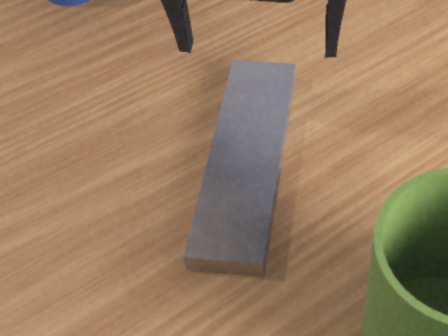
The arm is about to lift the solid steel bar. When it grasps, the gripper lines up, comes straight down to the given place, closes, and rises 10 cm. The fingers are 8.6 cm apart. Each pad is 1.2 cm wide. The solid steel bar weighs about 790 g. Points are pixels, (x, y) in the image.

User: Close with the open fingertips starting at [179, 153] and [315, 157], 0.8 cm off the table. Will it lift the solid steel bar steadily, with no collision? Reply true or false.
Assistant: true
